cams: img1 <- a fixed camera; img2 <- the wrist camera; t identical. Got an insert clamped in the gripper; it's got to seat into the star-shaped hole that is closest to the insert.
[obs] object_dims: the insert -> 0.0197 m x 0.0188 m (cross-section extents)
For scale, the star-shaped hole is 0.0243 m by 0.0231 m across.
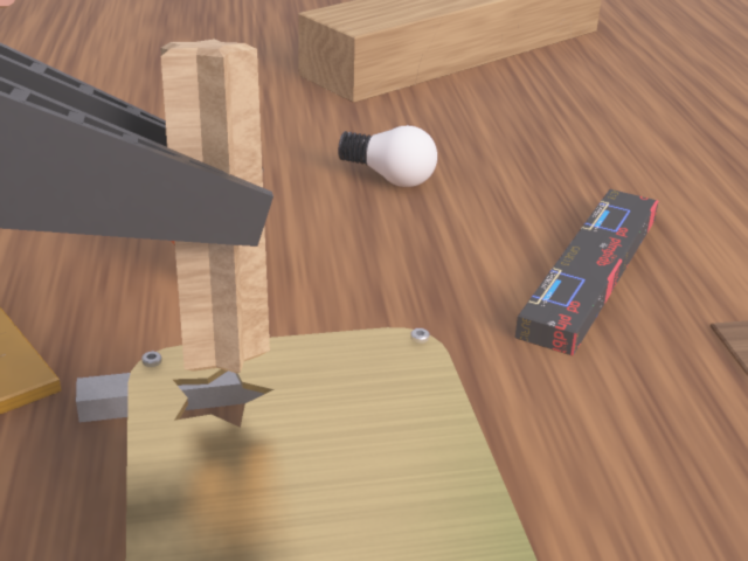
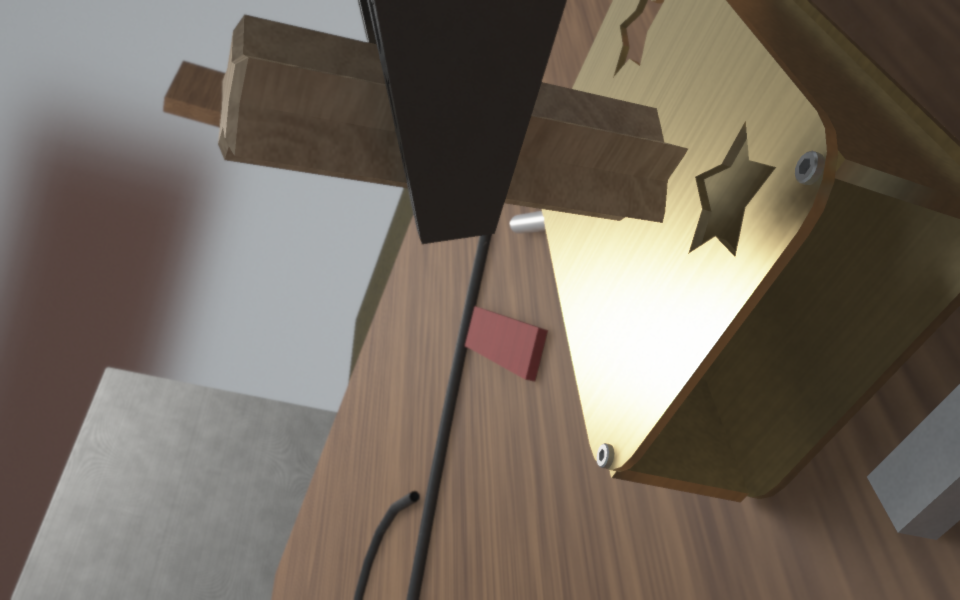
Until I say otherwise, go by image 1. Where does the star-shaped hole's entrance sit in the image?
[218, 394]
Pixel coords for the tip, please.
[222, 359]
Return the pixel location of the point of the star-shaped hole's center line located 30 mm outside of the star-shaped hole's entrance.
[211, 284]
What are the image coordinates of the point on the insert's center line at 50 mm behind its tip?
[209, 135]
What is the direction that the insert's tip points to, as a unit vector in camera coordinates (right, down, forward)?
[0.00, 0.94, 0.35]
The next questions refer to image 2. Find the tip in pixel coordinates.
[653, 172]
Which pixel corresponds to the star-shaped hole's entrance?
[726, 195]
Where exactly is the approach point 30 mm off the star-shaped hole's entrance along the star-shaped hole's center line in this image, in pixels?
[560, 144]
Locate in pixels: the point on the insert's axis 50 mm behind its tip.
[360, 117]
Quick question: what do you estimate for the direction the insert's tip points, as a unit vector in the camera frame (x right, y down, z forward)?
[0.91, 0.09, 0.41]
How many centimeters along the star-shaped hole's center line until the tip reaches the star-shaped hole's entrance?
1.22 cm
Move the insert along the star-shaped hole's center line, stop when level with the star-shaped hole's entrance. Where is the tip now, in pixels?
[716, 192]
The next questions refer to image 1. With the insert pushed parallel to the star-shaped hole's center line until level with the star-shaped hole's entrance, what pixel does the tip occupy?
[225, 402]
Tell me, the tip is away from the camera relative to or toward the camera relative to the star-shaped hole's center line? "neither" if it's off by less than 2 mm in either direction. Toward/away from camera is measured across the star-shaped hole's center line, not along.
Toward
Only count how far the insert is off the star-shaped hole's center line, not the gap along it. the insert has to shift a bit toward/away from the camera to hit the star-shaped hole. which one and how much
away, 3.0 mm
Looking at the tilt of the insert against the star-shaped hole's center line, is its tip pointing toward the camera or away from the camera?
Toward
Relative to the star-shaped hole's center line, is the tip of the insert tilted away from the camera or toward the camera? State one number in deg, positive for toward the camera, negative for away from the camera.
11.9
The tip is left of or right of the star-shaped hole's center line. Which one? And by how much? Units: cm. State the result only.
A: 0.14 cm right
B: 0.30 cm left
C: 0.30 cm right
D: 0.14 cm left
A
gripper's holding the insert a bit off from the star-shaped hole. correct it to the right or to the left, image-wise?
to the left
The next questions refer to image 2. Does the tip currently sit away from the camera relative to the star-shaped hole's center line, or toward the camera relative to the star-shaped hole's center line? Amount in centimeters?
Away, 0.33 cm
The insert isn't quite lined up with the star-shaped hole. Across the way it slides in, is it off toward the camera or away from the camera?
away
